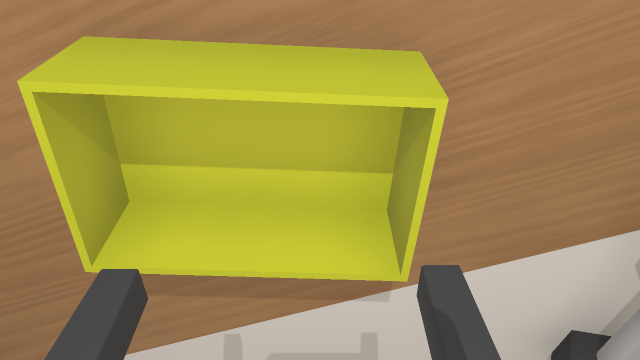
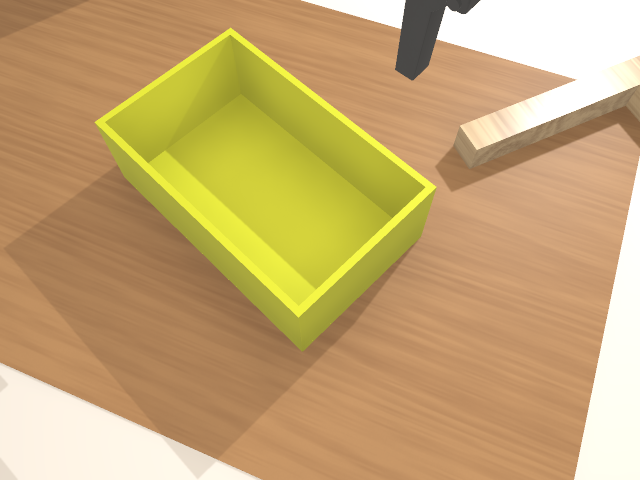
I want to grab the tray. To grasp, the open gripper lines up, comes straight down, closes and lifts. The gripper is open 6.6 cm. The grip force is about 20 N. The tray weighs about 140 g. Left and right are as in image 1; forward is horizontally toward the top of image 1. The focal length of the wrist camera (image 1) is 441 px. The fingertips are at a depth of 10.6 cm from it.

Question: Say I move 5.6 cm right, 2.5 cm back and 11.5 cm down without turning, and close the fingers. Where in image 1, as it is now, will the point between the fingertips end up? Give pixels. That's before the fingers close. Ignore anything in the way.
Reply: (414, 139)

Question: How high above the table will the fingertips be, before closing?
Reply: 2.0 cm

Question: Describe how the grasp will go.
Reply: It's held firmly, and lifts cleanly.
